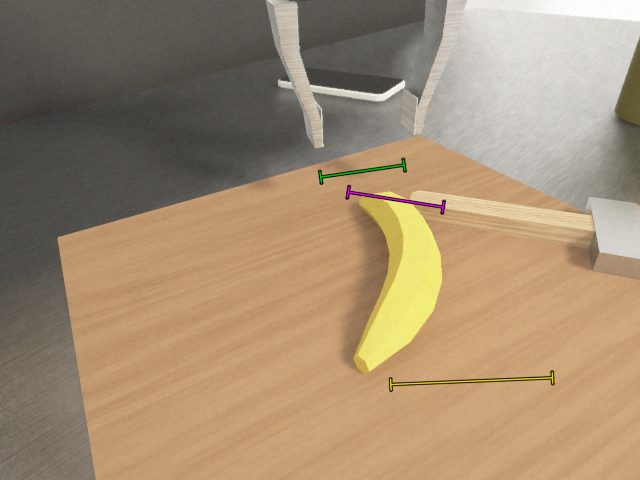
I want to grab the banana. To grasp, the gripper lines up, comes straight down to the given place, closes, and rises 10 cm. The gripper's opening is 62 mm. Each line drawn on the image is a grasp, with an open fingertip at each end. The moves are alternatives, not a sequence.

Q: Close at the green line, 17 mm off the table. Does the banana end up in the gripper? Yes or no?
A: No

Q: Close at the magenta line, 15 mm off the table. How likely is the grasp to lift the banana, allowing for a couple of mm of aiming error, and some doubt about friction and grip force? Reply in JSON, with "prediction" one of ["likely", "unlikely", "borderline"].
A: {"prediction": "unlikely"}
